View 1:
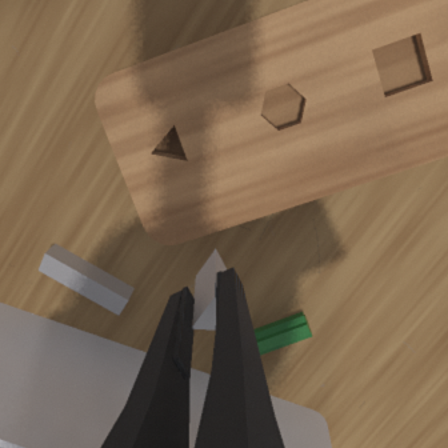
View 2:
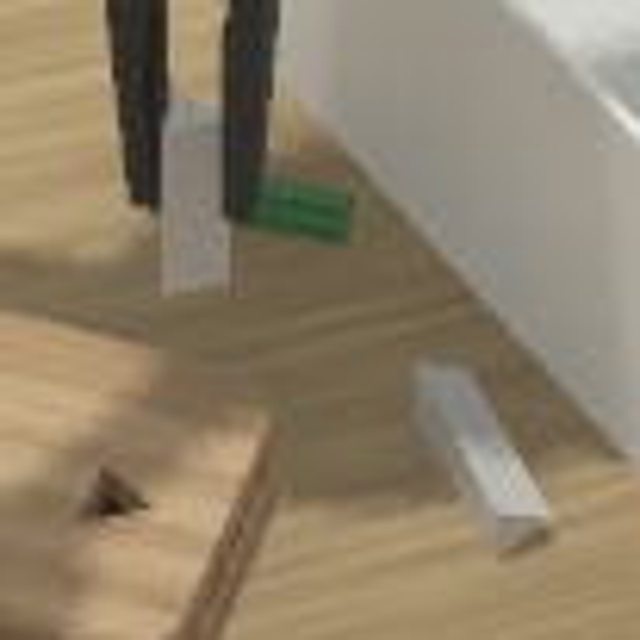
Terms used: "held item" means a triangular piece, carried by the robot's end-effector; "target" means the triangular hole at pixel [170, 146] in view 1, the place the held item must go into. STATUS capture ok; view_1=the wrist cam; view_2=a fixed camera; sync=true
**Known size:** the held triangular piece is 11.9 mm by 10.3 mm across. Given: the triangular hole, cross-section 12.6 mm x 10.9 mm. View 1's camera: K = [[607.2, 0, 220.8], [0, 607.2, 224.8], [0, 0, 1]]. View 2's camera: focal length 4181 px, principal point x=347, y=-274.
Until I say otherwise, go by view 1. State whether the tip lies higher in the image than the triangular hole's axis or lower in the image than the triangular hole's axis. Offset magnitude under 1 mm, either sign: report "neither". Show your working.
Tip at x=214, y=267, triangular hole at x=170, y=146
Gap along the axis ≈ 9.7 mm
Pushed straight in, it lands at x=216, y=258
Its miss has a component of 110.8 px toward the bottom of the picture
Scale that way ≈ 2.89 px/mm
Offset = 110.8 / 2.89 = 38.3 mm
Answer: Lower

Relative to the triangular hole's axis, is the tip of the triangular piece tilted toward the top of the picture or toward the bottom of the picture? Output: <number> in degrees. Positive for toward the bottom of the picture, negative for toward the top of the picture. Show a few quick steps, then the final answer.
Tip at x=214, y=267
30 mm back along its center line: x=213, y=311
If it were straight, that would be at x=207, y=304
The difference has a component of 7.2 px toward the bottom of the picture
At about 3.28 px/mm, that's 7.2 / 3.28 = 2.2 mm
Its tail end leans asin(2.2 / 30) = 4° that way, so its tip points toward the top of the picture
Answer: -4

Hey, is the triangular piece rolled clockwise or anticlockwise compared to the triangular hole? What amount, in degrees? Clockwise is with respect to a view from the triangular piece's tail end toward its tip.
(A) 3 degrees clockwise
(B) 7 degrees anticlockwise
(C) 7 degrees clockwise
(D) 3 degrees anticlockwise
B

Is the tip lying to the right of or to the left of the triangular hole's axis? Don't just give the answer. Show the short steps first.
Tip at x=214, y=267, triangular hole at x=170, y=146
Gap along the axis ≈ 9.7 mm
Pushed straight in, it lands at x=216, y=258
Its miss has a component of 44.0 px to the right
Scale that way ≈ 2.97 px/mm
Offset = 44.0 / 2.97 = 14.8 mm
Answer: Right

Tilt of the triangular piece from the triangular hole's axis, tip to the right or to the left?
Left

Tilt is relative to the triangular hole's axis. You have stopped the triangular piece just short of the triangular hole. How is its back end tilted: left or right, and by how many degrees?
Right, 3°
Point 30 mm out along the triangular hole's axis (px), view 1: x=156, y=162
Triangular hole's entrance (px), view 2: x=112, y=498
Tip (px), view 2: x=189, y=275
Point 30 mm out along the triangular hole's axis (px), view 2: x=108, y=371
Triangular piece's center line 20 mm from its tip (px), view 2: x=189, y=182
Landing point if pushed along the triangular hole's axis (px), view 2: x=190, y=315
